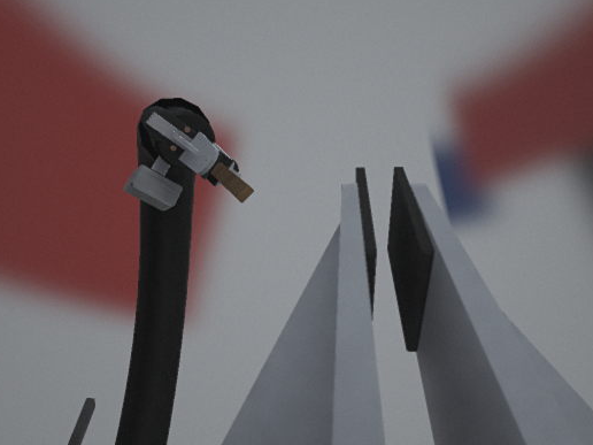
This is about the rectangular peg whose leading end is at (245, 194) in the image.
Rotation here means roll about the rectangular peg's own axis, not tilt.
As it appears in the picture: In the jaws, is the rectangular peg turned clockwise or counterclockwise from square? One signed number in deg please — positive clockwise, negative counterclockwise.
9
